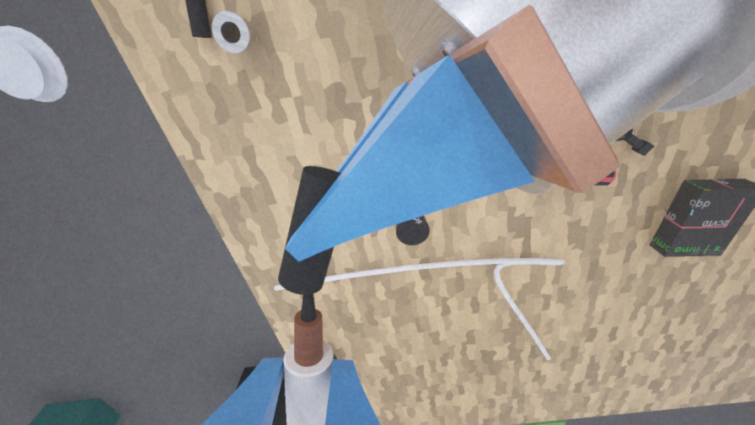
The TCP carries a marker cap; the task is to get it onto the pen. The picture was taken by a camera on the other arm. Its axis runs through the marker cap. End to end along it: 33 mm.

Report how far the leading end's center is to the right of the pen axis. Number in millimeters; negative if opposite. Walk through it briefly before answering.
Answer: Leading end at (300, 281), pen at (308, 289)
Gap along the axis ≈ 2.6 mm
Pushed straight on, it lands at (301, 288)
Its miss has a component of 7.2 px left
Scale that way ≈ 3.49 px/mm
Offset = 7.2 / 3.49 = 2.1 mm
So: -2.1

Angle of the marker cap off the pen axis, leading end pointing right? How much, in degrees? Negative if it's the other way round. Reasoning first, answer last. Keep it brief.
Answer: Leading end at (300, 281)
30 mm back along its center line: (325, 185)
If it were straight, that would be at (298, 182)
The difference has a component of 26.7 px right
At about 3.95 px/mm, that's 26.7 / 3.95 = 6.8 mm
Its rear end leans asin(6.8 / 30) = 13° that way, so its leading end points left
So: -13
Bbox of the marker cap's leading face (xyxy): [277, 268, 322, 295]
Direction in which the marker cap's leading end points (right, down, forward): [-0.29, 0.90, 0.31]
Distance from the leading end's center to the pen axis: 2.1 mm
